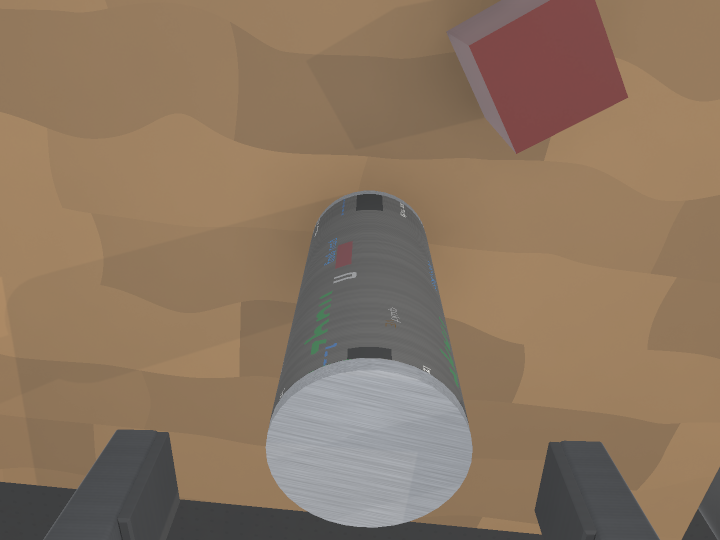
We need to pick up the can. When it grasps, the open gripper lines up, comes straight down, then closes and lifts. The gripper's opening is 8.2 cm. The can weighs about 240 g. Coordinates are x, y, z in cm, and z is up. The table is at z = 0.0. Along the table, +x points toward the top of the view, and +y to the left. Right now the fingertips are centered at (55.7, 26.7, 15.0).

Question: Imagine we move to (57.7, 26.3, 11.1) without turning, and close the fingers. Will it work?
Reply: No.

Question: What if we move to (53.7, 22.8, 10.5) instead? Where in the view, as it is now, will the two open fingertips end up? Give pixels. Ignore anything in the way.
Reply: (353, 407) and (620, 414)

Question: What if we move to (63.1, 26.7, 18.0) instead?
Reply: (17, 193) and (689, 208)

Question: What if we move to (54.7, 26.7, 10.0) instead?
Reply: (228, 368) and (493, 375)

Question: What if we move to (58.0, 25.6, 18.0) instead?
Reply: (166, 498) and (679, 511)

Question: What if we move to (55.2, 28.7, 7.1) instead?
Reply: (187, 307) and (422, 313)
